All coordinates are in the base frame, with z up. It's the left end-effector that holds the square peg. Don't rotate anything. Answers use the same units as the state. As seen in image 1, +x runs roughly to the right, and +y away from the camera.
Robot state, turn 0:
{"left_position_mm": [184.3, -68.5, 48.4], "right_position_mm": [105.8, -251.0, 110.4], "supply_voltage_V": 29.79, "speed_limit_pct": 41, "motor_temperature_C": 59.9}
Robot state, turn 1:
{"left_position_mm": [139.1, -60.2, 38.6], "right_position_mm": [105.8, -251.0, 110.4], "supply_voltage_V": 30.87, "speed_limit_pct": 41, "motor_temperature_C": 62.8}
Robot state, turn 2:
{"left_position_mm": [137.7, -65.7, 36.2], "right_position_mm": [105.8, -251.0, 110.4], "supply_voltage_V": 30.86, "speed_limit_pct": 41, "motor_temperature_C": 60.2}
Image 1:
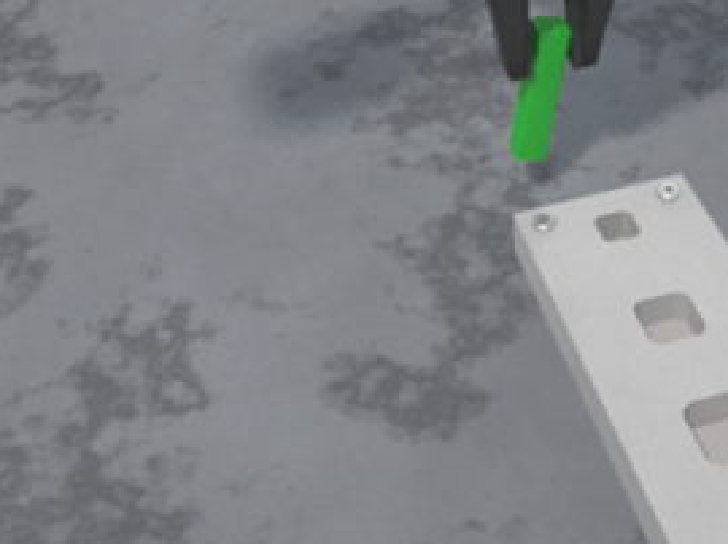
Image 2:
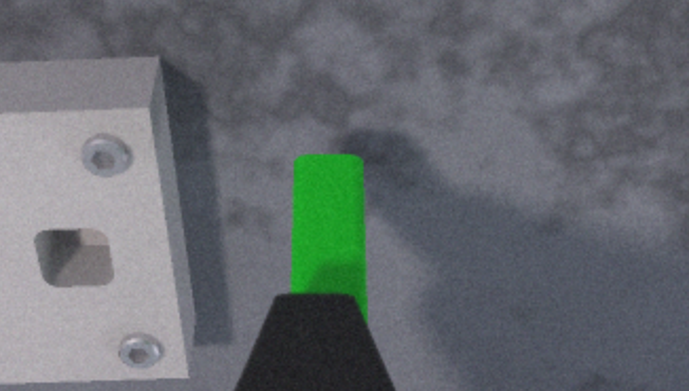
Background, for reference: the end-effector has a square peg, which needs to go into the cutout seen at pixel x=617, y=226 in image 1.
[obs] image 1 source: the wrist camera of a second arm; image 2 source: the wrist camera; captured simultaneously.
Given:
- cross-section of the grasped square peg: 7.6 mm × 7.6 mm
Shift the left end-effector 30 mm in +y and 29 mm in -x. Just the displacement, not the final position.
[-29.0, 30.0, 0.0]

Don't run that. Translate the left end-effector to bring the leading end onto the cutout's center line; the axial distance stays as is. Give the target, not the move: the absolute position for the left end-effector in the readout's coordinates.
[153.8, -93.4, 36.2]
